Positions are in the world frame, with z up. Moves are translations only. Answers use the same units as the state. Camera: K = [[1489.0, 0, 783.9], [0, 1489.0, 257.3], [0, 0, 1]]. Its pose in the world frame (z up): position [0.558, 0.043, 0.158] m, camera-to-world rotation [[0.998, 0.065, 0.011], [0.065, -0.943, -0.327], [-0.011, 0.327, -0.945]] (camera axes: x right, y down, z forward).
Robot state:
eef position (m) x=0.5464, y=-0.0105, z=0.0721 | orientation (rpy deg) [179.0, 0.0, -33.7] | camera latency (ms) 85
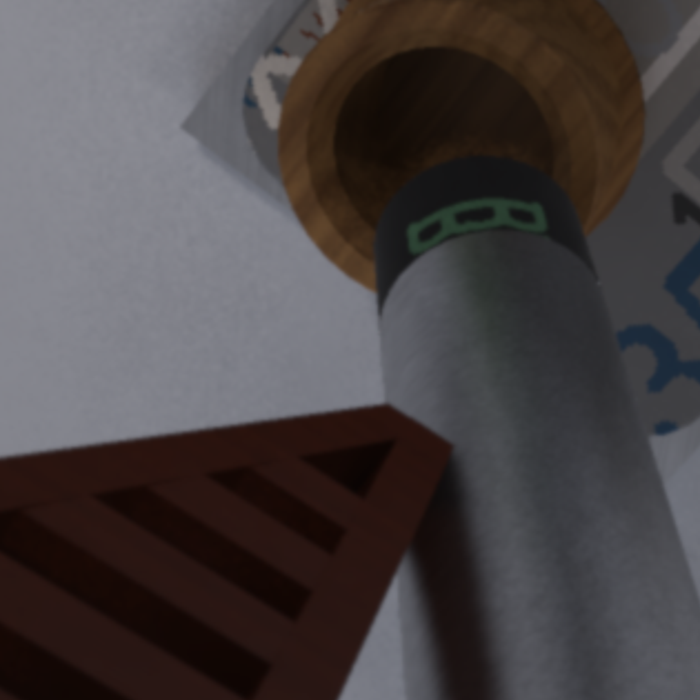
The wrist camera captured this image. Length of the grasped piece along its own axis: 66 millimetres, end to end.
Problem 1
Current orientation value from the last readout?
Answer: [179.0, 0.0, -33.7]

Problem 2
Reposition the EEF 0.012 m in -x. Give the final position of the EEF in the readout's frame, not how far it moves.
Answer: x=0.5344, y=-0.0105, z=0.0721
